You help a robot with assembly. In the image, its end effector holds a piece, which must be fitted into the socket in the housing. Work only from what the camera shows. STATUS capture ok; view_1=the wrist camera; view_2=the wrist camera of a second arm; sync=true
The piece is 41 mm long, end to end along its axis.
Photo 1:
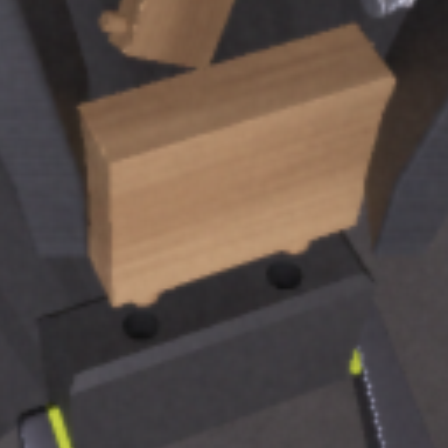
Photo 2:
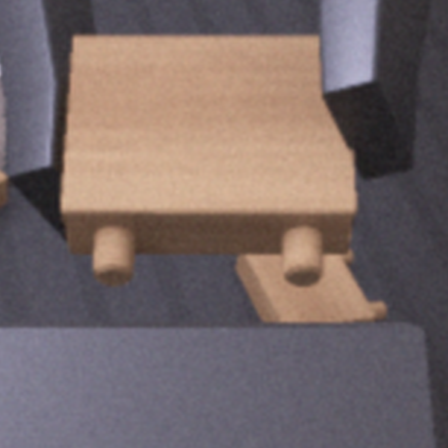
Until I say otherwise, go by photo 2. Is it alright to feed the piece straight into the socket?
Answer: Yes. It's lined up and straight, so slide it straight in.
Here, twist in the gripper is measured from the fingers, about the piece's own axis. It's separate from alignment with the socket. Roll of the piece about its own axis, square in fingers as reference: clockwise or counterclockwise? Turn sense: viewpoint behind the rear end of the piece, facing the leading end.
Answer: counterclockwise
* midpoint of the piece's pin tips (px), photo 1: (218, 266)
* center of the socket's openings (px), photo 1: (213, 299)
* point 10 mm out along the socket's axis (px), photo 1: (217, 266)
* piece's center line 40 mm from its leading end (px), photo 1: (238, 93)
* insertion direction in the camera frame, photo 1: [0.00, 0.52, 0.86]
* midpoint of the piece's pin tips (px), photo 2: (208, 278)
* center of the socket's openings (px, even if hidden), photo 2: (206, 338)
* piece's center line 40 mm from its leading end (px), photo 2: (209, 64)
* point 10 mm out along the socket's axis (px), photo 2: (206, 277)
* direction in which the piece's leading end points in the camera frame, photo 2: [0.00, 0.89, -0.46]
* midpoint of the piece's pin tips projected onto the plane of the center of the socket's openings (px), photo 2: (208, 338)
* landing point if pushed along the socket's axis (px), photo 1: (214, 299)
